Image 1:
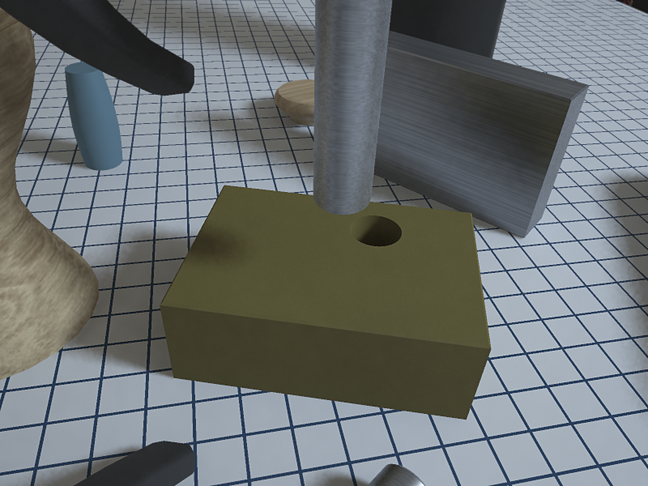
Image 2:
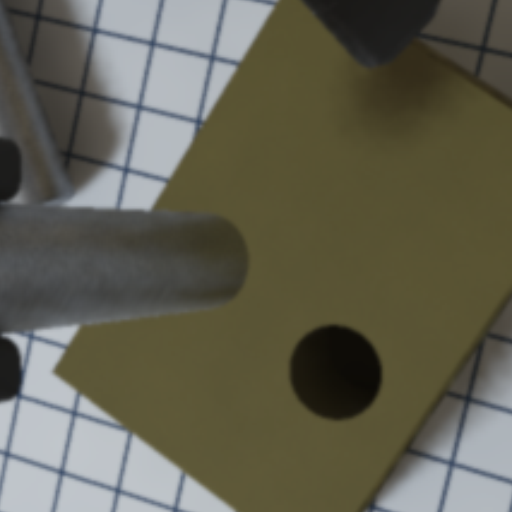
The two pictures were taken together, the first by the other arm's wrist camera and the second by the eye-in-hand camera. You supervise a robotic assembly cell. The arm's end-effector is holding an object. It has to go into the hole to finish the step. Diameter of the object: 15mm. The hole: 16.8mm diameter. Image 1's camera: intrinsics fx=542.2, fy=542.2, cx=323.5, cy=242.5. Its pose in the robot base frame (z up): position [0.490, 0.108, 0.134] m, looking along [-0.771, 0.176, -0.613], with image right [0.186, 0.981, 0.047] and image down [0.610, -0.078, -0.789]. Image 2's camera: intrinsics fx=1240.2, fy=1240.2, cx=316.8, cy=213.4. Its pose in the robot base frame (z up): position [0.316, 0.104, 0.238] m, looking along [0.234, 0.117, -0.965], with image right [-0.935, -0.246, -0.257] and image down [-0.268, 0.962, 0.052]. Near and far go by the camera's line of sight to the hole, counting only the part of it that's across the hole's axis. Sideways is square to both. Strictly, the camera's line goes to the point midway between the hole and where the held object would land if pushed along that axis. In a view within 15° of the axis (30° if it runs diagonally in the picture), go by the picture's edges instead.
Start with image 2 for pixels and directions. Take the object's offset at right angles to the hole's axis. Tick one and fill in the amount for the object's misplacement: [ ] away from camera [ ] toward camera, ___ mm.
Away from camera, 3.4 mm

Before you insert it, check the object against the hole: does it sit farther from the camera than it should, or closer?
Farther

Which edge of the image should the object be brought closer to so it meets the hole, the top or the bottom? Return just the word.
bottom

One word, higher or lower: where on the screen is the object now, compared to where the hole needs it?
higher

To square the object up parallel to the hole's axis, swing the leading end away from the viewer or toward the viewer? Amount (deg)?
3° away

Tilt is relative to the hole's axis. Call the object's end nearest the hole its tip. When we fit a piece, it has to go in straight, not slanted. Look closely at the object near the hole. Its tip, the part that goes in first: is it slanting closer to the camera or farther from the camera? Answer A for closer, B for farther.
A

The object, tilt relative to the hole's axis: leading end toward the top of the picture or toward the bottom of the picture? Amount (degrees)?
6° down

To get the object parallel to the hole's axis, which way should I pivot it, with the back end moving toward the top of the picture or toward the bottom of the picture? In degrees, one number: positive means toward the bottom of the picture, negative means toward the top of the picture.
6
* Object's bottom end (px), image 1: (341, 198)
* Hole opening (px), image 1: (375, 230)
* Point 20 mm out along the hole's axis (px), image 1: (382, 176)
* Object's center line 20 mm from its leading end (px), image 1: (345, 131)
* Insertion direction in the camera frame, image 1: [-0.05, 0.79, 0.61]
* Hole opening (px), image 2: (335, 372)
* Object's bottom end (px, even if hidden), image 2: (206, 260)
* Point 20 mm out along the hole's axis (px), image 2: (304, 394)
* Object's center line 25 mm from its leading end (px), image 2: (128, 263)
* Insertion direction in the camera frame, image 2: [0.26, -0.05, 0.97]
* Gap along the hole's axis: 26.1 mm
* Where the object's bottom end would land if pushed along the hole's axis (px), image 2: (257, 247)
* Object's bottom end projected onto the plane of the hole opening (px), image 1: (335, 273)

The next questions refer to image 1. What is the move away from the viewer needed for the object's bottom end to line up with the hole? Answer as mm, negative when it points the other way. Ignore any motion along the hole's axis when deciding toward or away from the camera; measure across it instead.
23.3

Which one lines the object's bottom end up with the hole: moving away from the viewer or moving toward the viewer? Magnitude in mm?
23.3 mm away
